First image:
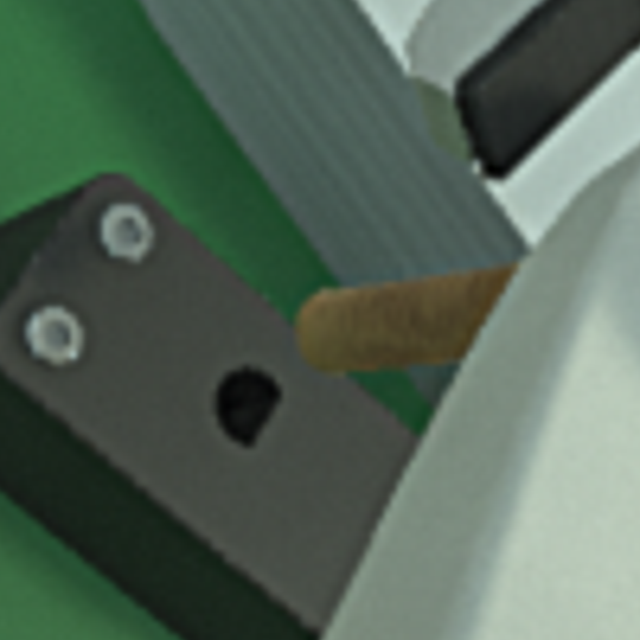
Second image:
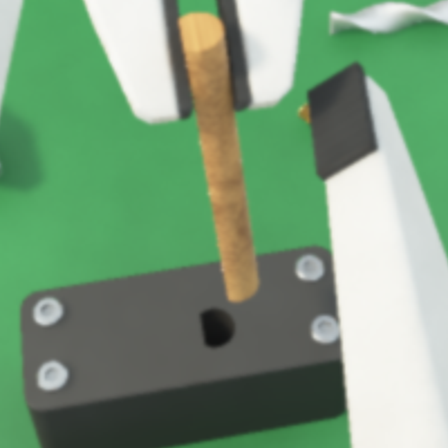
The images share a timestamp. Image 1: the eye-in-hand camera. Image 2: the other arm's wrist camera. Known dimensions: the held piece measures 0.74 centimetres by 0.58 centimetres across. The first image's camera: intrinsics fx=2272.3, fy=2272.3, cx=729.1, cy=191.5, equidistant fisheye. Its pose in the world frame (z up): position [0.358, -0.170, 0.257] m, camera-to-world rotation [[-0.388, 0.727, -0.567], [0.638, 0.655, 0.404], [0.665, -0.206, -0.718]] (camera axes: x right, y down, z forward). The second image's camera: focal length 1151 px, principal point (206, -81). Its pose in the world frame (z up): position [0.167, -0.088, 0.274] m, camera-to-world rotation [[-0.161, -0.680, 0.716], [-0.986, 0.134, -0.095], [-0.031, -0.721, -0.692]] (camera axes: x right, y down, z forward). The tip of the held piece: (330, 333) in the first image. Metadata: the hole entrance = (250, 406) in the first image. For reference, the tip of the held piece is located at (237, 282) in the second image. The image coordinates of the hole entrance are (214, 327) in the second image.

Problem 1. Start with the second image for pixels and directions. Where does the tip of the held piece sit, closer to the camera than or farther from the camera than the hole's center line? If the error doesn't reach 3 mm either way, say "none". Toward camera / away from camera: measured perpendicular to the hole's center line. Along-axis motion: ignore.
none

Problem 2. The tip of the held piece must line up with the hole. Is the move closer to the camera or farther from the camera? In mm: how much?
farther, 1.2 mm

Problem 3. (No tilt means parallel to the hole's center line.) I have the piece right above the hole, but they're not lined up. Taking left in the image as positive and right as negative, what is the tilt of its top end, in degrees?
4°

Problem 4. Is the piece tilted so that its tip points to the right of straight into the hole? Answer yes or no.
yes

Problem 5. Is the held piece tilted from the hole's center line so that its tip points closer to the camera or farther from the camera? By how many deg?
closer, 3 degrees

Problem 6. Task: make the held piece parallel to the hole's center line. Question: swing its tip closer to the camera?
no

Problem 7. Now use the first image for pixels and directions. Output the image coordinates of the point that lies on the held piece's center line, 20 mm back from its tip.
(463, 316)

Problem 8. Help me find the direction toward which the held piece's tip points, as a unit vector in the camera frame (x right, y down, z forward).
[-0.68, 0.12, 0.72]

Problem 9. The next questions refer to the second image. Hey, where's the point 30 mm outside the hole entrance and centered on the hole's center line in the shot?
(209, 244)

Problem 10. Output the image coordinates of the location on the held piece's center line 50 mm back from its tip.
(207, 98)

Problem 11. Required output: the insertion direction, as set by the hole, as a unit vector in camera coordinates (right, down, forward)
[0.03, 0.72, 0.69]

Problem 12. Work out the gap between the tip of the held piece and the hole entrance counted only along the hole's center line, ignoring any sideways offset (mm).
18.9 mm

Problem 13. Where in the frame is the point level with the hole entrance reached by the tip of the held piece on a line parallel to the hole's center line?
(238, 333)

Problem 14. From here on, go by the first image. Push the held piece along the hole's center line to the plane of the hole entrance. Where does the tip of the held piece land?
(227, 363)
